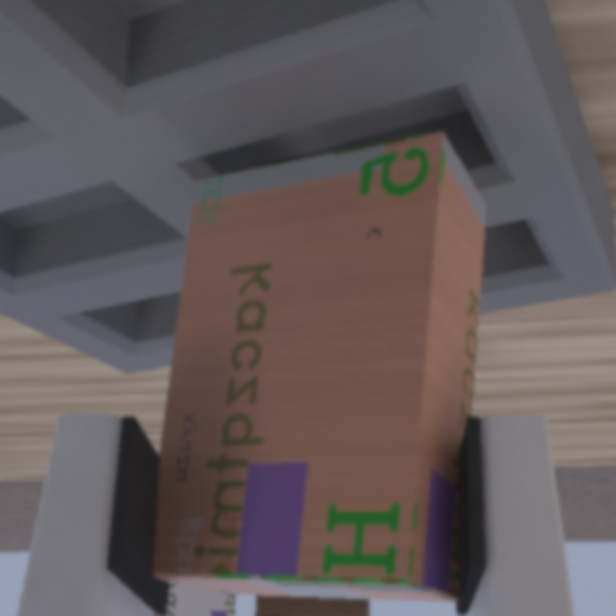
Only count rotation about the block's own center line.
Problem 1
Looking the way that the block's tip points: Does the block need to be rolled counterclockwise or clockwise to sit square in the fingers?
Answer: Clockwise

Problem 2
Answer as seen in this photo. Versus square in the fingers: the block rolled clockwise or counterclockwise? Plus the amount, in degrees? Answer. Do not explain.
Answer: 24.1 degrees counterclockwise
